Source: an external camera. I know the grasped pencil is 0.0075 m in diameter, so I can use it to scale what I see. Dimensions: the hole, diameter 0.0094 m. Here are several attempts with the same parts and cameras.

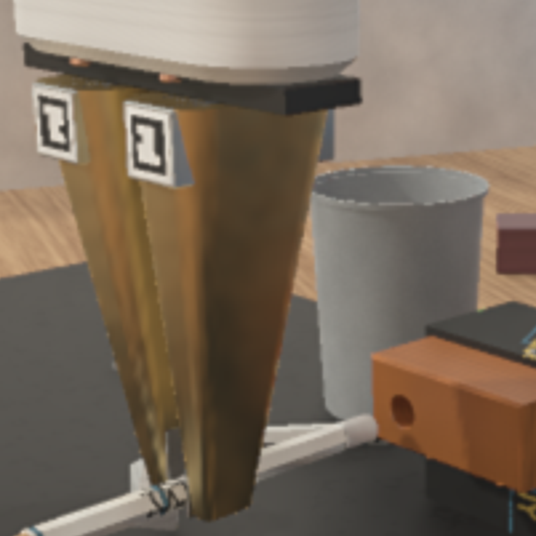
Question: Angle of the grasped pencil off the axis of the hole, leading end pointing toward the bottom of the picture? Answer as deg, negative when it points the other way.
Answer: -1

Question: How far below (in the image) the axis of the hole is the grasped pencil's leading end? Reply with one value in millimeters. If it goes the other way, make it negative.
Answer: +1
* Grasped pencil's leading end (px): [371, 426]

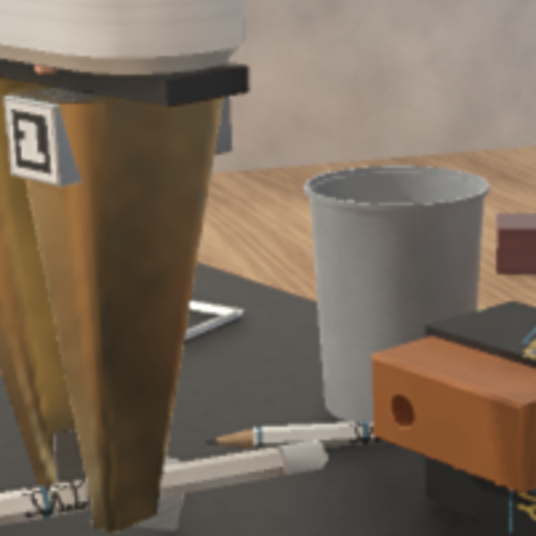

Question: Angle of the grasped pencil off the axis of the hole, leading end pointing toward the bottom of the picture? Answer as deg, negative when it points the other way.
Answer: +8

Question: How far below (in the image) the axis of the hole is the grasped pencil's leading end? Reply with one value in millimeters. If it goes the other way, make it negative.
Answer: +4
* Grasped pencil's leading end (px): [322, 453]

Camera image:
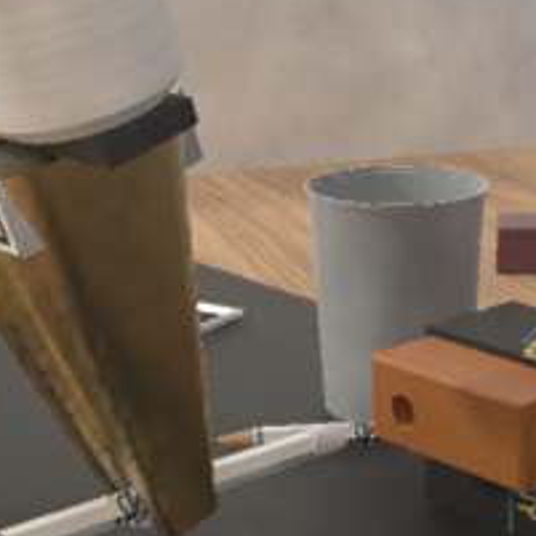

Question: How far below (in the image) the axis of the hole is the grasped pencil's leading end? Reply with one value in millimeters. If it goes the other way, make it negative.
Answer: 0
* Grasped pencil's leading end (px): [338, 434]

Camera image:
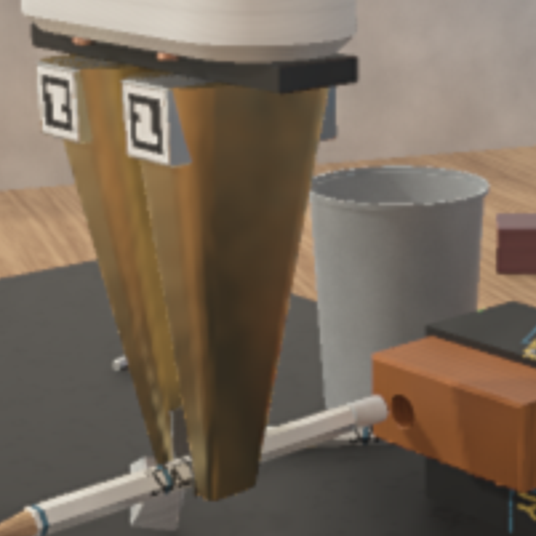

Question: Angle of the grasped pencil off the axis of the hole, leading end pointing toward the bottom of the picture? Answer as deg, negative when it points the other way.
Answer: 0

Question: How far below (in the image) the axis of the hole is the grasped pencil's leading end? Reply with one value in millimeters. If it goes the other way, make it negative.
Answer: -3
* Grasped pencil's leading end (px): [381, 407]

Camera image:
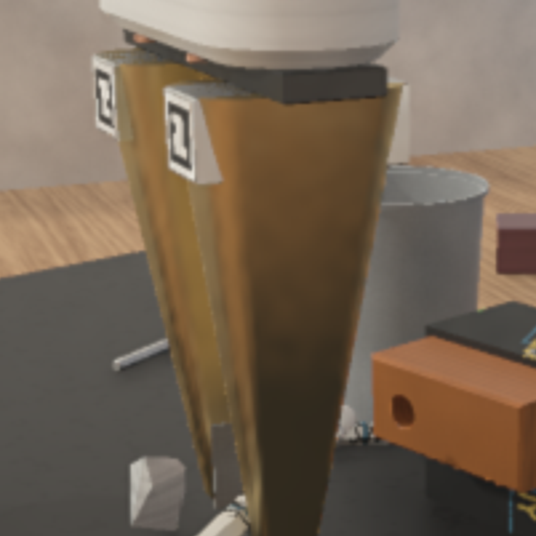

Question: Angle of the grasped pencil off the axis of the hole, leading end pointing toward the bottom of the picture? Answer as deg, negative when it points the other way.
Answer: -12

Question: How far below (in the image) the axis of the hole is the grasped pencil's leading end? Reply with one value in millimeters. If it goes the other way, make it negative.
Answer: -4
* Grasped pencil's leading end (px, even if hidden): [344, 416]

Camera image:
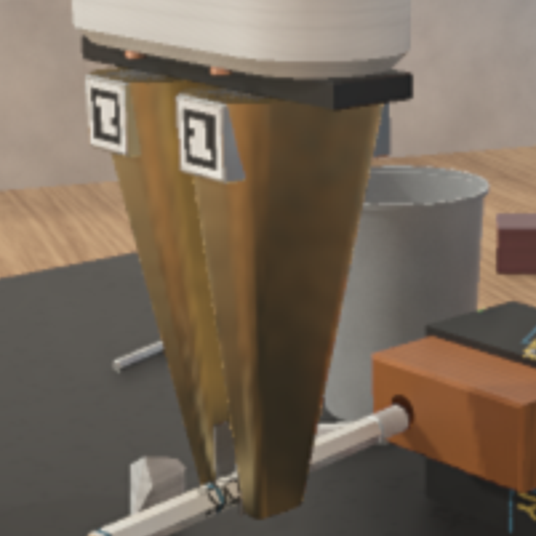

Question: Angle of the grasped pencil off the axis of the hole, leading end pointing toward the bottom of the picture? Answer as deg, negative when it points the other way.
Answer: -3

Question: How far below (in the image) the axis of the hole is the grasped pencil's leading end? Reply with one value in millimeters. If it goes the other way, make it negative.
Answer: +1
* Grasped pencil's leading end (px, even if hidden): [399, 417]

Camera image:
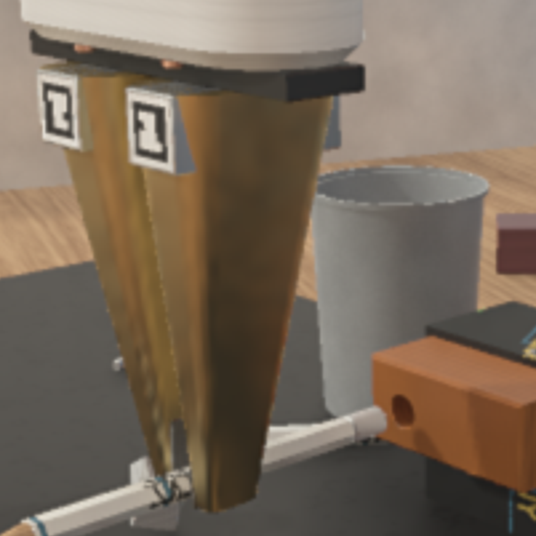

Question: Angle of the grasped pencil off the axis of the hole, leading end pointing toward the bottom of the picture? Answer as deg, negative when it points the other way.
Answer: 0

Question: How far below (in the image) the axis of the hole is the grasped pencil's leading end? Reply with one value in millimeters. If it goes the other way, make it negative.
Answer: 0
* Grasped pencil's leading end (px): [379, 419]

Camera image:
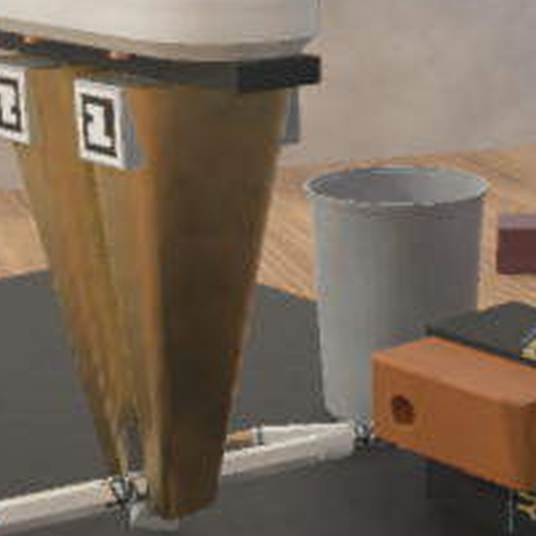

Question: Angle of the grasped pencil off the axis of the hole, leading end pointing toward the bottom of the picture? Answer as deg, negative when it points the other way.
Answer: +5

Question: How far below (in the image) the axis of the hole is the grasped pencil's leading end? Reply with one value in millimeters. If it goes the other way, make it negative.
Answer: +3
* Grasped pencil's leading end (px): [346, 441]
